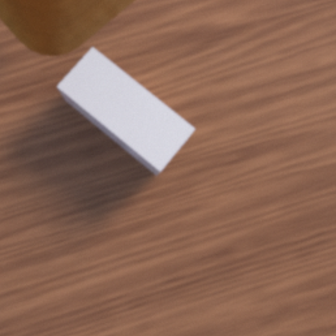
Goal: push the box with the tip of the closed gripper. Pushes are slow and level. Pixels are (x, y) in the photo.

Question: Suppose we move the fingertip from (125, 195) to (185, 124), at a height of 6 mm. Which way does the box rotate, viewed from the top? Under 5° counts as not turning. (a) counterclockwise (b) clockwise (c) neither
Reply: a
